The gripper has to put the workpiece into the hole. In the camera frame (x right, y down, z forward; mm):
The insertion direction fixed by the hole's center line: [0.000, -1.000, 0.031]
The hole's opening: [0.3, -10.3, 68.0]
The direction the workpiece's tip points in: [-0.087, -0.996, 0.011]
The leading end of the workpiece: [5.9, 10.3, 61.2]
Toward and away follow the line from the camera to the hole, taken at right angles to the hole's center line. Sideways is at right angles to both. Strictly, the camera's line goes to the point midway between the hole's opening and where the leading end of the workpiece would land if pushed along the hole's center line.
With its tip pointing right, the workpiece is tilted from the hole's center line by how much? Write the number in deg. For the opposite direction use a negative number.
-5

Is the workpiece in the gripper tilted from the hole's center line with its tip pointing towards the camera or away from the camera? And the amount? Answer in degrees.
Towards, 1 deg

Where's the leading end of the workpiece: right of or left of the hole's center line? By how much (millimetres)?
Right, 5.9 mm

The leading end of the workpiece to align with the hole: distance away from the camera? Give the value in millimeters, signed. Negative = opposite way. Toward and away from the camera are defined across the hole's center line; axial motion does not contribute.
5.9
